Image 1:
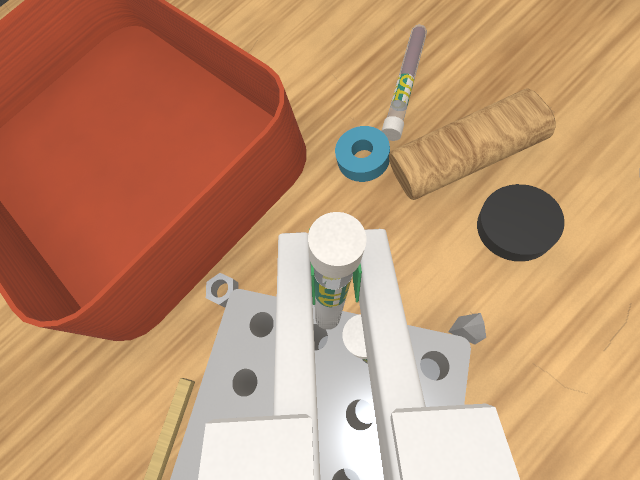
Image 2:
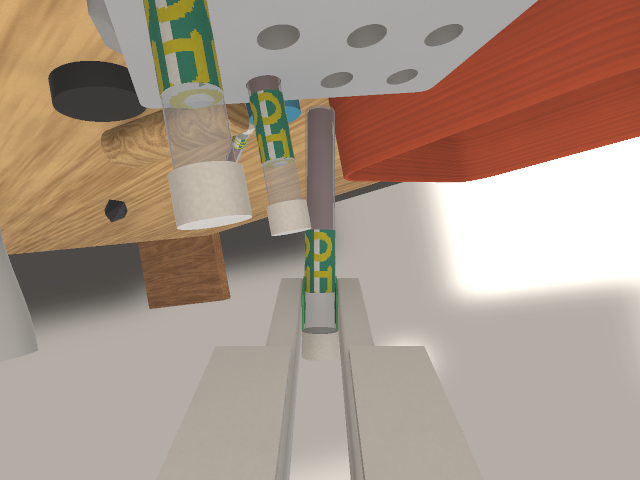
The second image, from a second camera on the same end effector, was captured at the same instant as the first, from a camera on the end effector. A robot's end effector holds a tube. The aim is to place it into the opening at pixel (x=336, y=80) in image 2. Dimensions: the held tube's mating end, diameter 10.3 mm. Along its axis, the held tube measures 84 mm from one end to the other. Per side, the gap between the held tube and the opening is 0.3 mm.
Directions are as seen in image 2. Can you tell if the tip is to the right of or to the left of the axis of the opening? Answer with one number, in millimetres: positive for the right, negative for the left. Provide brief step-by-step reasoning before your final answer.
Tip at [319, 109], opening at [336, 80]
Gap along the axis ≈ 6.2 mm
Pushed straight in, it lands at [316, 92]
Its miss has a component of 22.1 px to the left
Scale that way ≈ 2.99 px/mm
Offset = 22.1 / 2.99 = 7.4 mm
So: -7.4
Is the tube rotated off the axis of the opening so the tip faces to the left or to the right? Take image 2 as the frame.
right
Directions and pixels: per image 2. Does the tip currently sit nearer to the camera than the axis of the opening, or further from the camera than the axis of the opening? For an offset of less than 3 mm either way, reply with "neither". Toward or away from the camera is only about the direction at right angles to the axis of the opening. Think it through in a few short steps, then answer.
Image 2: tip at [319, 109], opening at [336, 80]
Image 1: tip at [327, 317], opening at [314, 337]
Let g be the gap along the axis, d the offset away from image 2's camera, and s the offset to the right in image 2
s ≈ -7.4 mm
In image 2 it looks 7.9 mm out along the axis: 0.92 g + 0.4 d + 0.01 s = 7.9
In image 1 it looks -9.4 mm across the axis (down is positive): -0.74 d + 0.68 s = -9.4
Solving: g = 6.1 mm, d = 5.9 mm
So: further
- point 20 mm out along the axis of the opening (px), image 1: [304, 330]
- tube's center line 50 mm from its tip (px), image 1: [331, 283]
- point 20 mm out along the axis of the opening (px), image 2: [348, 139]
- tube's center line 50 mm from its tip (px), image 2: [319, 255]
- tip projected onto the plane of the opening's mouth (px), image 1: [329, 319]
